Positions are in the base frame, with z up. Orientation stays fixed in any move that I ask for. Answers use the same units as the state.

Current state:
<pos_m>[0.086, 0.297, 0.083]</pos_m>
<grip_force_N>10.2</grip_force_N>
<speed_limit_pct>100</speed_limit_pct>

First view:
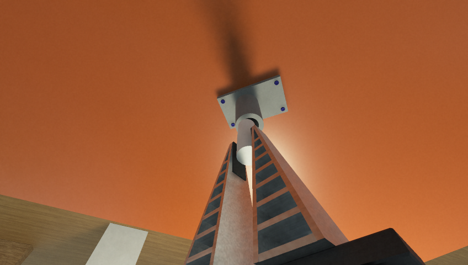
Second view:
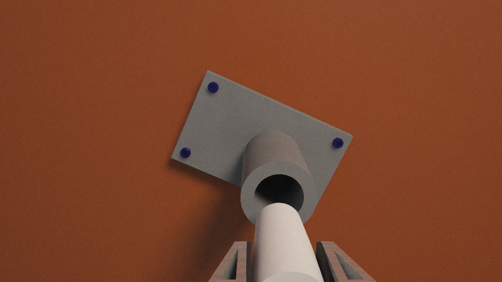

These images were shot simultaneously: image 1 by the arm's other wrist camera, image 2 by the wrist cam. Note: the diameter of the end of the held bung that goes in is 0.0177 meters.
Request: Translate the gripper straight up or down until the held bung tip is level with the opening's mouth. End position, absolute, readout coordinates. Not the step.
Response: [0.086, 0.297, 0.075]
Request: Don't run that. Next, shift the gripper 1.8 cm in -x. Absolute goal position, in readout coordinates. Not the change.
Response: [0.068, 0.297, 0.083]
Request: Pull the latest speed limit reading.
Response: 100%
